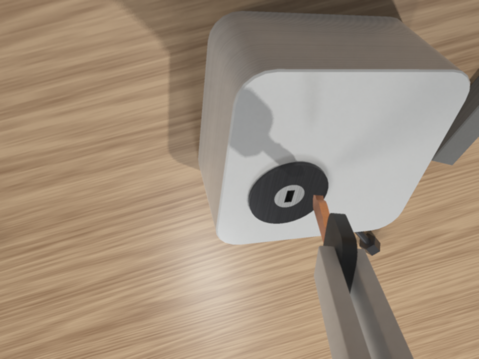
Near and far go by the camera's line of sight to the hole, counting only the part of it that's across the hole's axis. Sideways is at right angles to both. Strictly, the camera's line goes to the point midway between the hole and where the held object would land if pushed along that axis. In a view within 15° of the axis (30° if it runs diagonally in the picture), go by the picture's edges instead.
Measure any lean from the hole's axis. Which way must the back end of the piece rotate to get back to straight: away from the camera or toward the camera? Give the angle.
Away from the camera, 26°
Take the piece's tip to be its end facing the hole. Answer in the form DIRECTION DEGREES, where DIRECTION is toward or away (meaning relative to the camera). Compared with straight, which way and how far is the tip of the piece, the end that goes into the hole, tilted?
away 26
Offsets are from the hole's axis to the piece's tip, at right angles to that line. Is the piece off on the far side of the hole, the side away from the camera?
No
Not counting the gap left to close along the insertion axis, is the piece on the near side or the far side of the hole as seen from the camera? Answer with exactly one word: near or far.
near
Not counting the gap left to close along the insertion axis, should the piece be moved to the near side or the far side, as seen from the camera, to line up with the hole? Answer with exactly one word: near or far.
far
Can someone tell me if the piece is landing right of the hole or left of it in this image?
It's landing right of it.
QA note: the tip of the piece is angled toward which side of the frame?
Right
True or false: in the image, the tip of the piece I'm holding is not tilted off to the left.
True
